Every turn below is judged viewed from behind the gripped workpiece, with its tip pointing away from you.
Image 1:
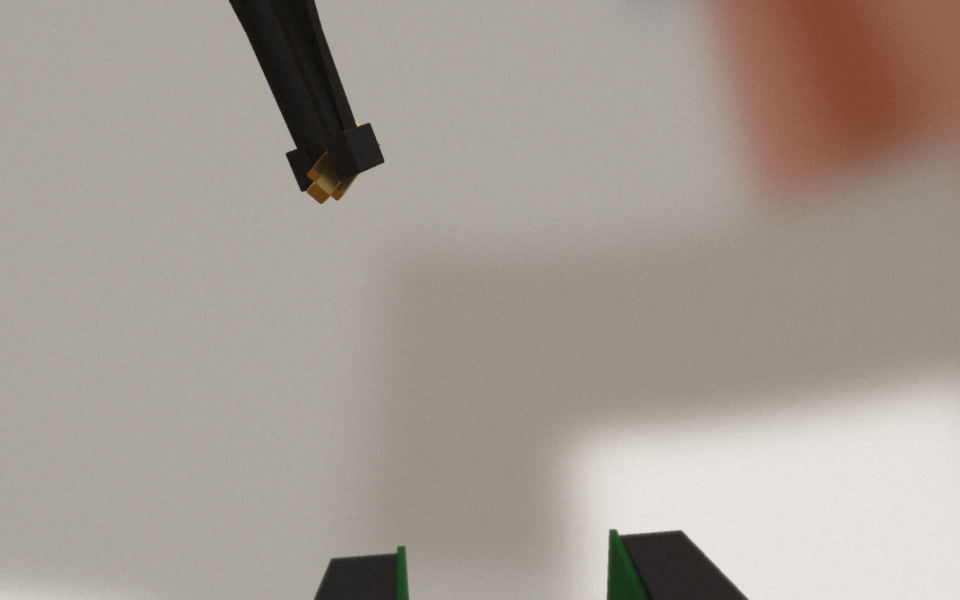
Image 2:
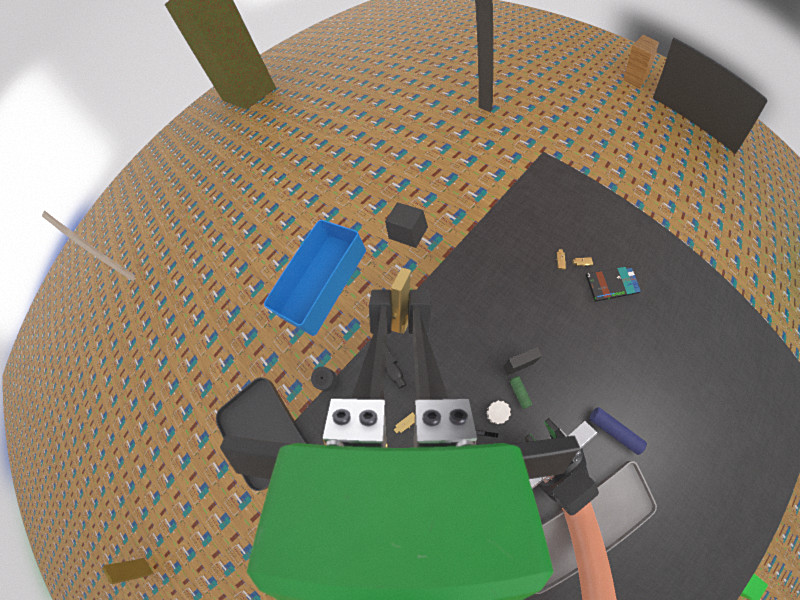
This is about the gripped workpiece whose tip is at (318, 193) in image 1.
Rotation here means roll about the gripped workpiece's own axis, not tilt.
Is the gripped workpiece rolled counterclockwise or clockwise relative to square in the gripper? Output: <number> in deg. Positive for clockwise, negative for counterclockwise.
19.9
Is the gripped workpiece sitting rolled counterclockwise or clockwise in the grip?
clockwise
